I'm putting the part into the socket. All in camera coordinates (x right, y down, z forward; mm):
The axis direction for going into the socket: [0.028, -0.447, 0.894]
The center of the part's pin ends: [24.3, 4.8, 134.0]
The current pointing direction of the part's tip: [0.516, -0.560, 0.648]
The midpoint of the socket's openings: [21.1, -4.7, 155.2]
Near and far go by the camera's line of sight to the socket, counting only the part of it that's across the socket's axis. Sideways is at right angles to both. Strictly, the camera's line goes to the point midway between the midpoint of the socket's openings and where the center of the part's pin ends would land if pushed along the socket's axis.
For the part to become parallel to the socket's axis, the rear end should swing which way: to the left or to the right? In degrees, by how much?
right, 32.1°

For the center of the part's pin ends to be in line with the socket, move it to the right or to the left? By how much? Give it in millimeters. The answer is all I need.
left, 4 mm

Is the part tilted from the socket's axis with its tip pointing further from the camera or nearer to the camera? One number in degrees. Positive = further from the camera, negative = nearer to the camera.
-4.3
